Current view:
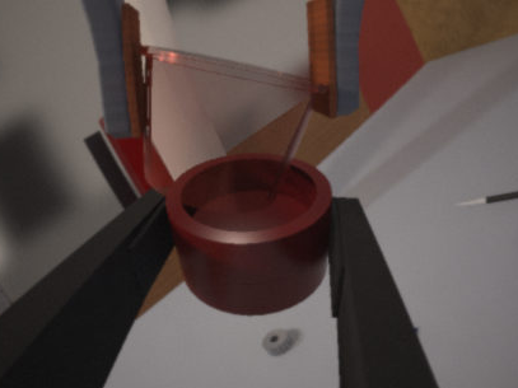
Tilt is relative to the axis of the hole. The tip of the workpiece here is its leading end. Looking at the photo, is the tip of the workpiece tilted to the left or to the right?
To the left.

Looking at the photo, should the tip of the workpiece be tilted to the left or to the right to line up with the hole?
To the right.

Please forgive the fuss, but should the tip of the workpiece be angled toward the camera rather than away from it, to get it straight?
No

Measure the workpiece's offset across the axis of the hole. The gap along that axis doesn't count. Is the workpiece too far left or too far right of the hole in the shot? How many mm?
Left, 9.9 mm

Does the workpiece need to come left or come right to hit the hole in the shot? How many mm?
Right, 9.9 mm

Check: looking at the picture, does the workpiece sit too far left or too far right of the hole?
Too far left

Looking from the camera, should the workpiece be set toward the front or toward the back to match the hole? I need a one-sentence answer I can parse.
It should be set toward the back.

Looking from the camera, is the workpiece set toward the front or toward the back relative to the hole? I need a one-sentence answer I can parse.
It is set toward the front.
